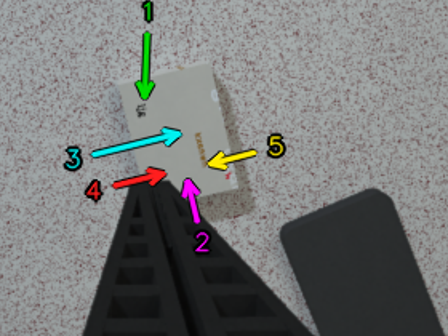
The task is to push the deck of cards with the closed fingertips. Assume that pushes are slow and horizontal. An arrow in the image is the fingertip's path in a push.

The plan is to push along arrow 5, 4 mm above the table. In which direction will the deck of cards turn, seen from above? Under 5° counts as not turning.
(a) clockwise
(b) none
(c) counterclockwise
a
